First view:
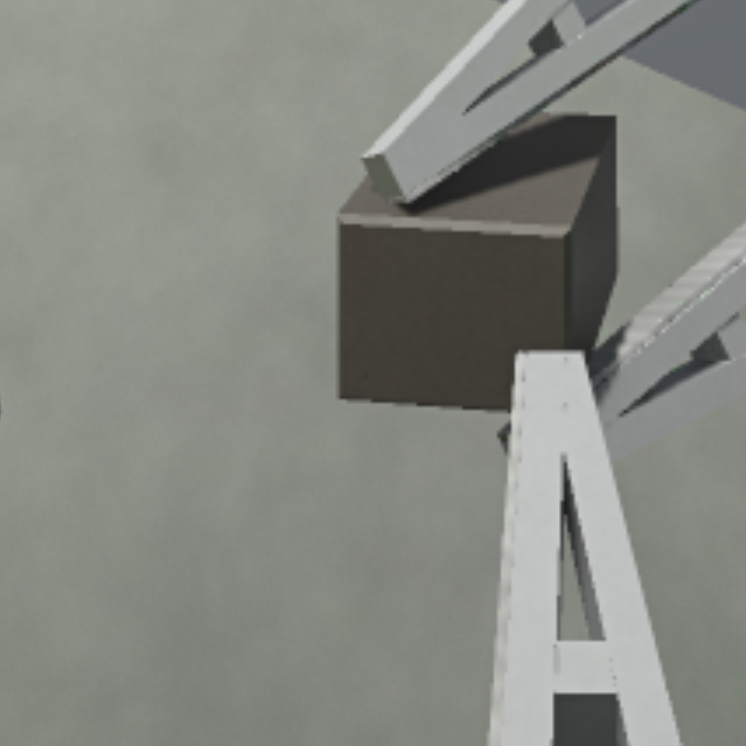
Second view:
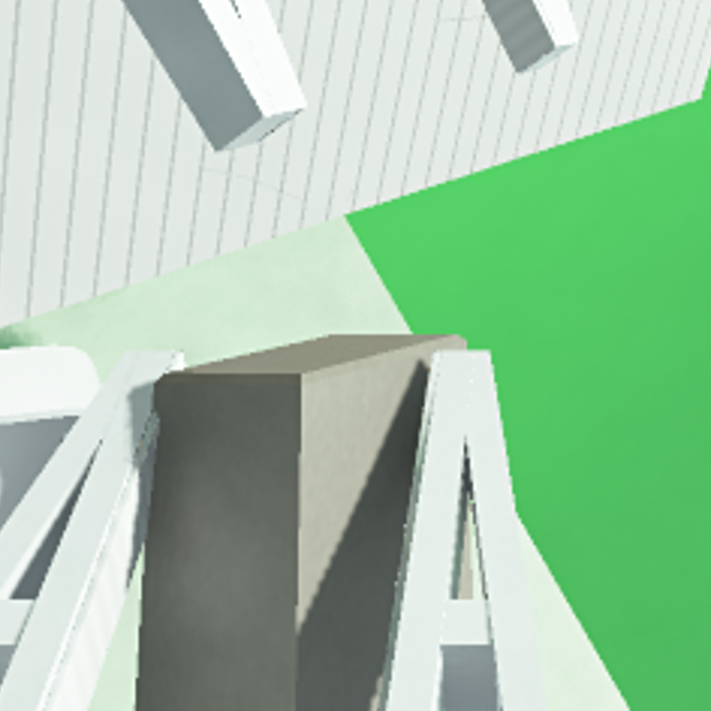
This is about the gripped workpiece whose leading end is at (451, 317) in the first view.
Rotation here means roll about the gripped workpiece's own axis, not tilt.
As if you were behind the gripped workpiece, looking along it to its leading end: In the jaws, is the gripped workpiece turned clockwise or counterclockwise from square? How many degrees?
30 degrees counterclockwise

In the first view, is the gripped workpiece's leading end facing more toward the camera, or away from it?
toward

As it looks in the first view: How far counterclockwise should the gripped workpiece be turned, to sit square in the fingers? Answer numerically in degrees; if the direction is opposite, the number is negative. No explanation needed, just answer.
30
